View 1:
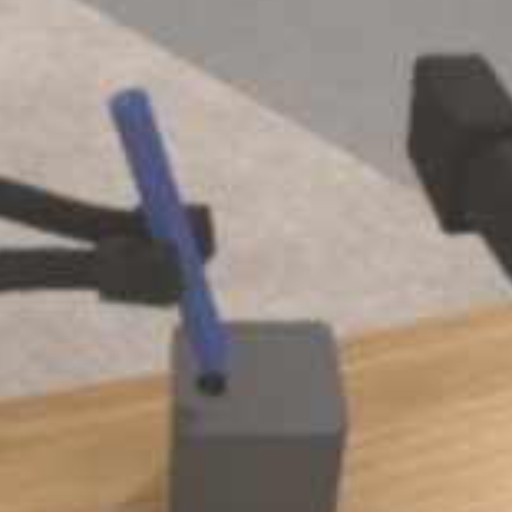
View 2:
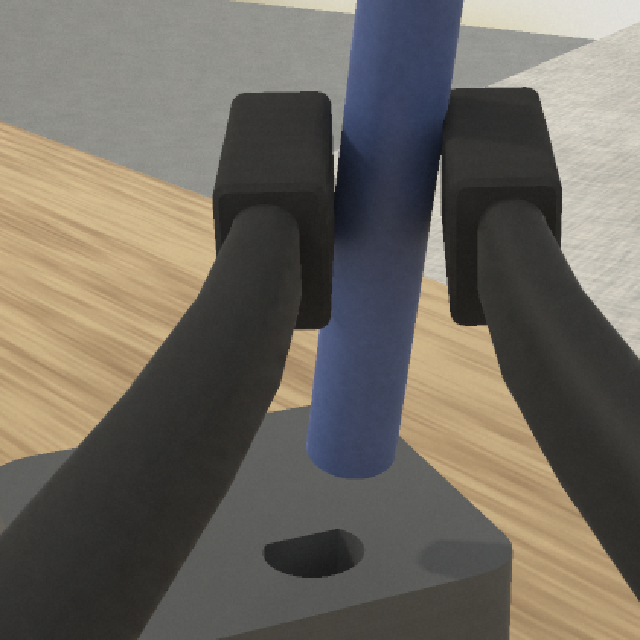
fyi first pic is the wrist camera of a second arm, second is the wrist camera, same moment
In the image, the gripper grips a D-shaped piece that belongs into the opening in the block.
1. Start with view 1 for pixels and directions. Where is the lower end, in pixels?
[215, 360]
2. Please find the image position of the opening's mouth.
[214, 383]
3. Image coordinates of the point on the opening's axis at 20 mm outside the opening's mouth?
[217, 316]
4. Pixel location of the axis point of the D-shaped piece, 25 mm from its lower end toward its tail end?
[185, 274]
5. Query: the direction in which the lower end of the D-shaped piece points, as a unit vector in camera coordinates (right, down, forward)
[0.28, 0.88, 0.38]
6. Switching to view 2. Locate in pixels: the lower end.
[351, 448]
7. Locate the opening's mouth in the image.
[313, 550]
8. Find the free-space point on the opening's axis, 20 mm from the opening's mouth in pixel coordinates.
[314, 352]
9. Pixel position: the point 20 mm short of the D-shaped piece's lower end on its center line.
[374, 273]
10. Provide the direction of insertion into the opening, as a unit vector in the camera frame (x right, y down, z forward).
[-0.02, 0.97, 0.22]
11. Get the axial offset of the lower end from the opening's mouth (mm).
9.9
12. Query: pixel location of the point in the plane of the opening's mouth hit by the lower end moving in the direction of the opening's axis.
[350, 543]
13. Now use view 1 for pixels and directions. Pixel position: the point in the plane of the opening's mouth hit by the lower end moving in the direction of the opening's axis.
[213, 393]
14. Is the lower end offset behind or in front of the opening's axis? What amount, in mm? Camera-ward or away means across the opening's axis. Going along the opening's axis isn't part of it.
3.7 mm in front
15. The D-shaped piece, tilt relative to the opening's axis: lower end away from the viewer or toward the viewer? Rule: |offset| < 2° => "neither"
neither
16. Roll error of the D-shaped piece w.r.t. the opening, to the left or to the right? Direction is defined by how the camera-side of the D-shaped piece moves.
Left
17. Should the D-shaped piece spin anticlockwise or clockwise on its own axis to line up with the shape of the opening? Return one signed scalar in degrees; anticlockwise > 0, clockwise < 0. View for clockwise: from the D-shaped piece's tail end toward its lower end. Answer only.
33
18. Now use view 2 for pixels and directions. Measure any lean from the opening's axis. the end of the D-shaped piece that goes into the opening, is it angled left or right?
left
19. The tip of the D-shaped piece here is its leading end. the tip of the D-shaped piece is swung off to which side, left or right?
left
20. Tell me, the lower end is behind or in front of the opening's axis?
Behind
